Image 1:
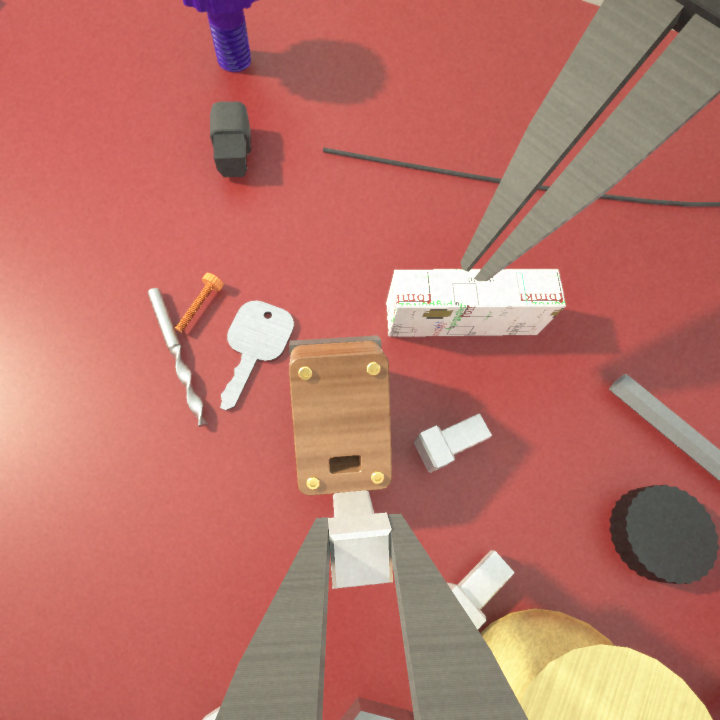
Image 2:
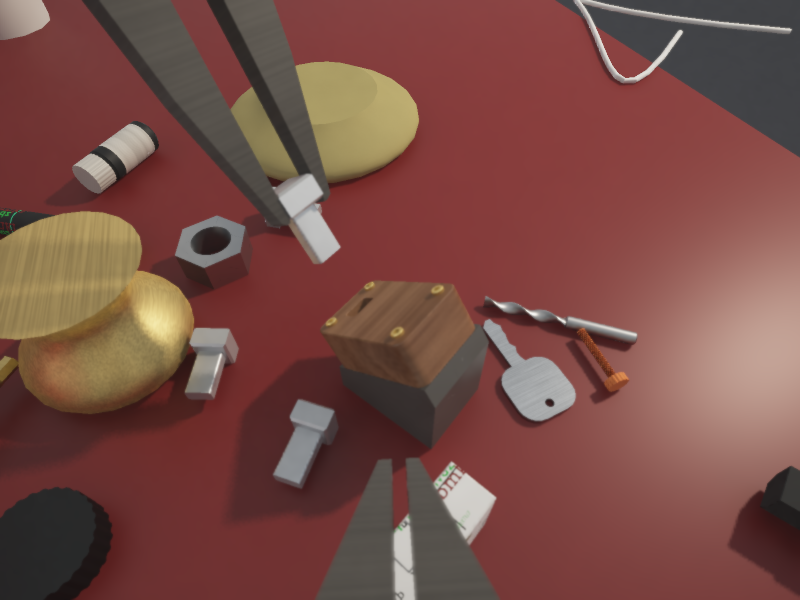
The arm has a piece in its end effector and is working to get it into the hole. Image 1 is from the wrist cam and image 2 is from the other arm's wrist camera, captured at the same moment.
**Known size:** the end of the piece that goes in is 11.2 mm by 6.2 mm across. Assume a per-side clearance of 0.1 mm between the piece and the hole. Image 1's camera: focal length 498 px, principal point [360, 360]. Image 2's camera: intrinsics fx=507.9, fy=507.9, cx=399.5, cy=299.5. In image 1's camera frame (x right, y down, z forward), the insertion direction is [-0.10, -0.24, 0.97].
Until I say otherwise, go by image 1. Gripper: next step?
It's lined up and straight, so push it straight in.
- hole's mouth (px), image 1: [345, 464]
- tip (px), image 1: [351, 500]
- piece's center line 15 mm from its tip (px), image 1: [356, 528]
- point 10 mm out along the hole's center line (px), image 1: [347, 478]
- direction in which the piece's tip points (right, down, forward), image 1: [-0.11, -0.24, 0.96]
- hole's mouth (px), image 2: [359, 306]
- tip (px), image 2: [327, 255]
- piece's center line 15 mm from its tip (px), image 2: [305, 221]
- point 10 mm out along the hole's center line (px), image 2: [347, 286]
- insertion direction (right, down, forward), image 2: [0.45, 0.78, 0.43]
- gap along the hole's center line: 25.1 mm
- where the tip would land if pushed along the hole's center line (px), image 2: [359, 306]
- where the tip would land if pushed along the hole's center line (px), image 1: [345, 465]
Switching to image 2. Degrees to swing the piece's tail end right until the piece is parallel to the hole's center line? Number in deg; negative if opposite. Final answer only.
0
